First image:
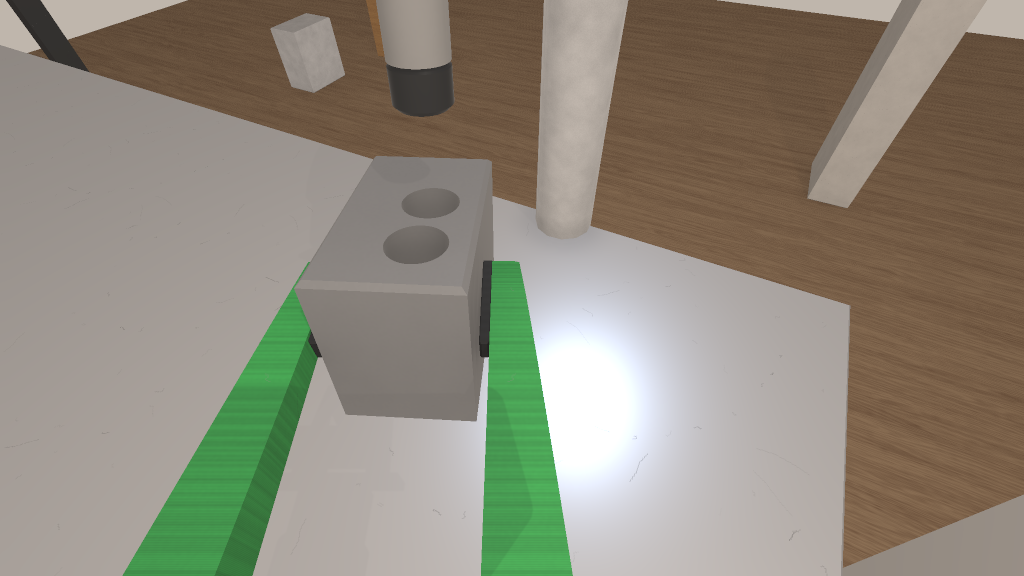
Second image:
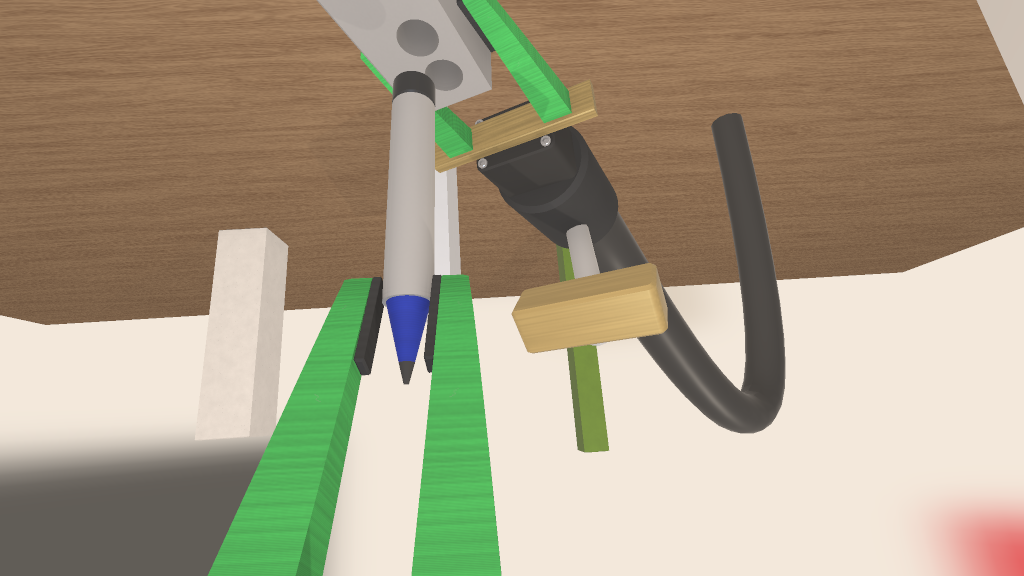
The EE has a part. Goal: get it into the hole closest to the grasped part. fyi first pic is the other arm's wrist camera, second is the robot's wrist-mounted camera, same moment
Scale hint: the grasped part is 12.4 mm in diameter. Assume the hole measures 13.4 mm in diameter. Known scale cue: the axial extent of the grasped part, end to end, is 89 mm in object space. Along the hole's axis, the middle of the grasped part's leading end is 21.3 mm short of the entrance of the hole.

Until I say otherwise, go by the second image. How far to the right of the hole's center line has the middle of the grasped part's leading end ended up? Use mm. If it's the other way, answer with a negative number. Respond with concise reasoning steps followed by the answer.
Leading end at (414, 85), hole at (417, 38)
Gap along the axis ≈ 21.3 mm
Pushed straight in, it lands at (417, 34)
Its miss has a component of 0.9 px to the left
Scale that way ≈ 3.24 px/mm
Offset = 0.9 / 3.24 = 0.3 mm
Answer: -0.3
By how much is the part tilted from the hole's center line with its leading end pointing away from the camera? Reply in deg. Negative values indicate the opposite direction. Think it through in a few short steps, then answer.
Leading end at (414, 85)
50 mm back along its center line: (410, 232)
If it were straight, that would be at (406, 231)
The difference has a component of 0.6 px further from the camera
At about 1.91 px/mm, that's 0.6 / 1.91 = 0.3 mm
Its rear end leans asin(0.3 / 50) = 0° that way
Answer: 0
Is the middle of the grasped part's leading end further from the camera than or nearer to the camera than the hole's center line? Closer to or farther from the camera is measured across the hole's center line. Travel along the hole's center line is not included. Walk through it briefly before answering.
The second image: leading end at (414, 85), hole at (417, 38)
The first image: leading end at (423, 106), hole at (430, 202)
Let g be the gap along the axis, d the offset away from the second image's camera, and s the offset to the right in the second image
s ≈ -0.3 mm
In the second image it looks 12.4 mm out along the axis: 0.63 g + 0.77 d = 12.4
In the first image it looks 19.0 mm out along the axis: 0.86 g - 0.32 d - 0.39 s = 19.0
Solving: g = 21.4 mm, d = -1.4 mm
Answer: Nearer
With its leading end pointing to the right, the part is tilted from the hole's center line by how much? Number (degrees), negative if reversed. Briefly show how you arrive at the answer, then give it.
Leading end at (414, 85)
50 mm back along its center line: (410, 232)
If it were straight, that would be at (406, 231)
The difference has a component of 3.5 px to the right
At about 3.96 px/mm, that's 3.5 / 3.96 = 0.9 mm
Its rear end leans asin(0.9 / 50) = 1° that way, so its leading end points to the left
Answer: -1
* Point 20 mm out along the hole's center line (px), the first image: (420, 115)
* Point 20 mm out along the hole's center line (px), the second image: (415, 85)
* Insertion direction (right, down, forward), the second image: [-0.04, -0.93, 0.38]
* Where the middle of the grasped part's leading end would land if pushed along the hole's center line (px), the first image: (434, 199)
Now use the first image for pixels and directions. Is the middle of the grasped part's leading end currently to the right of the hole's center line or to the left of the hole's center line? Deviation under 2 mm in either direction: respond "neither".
neither
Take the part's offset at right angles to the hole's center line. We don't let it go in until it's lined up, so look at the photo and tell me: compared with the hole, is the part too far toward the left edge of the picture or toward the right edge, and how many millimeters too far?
Toward the right edge, 1.0 mm
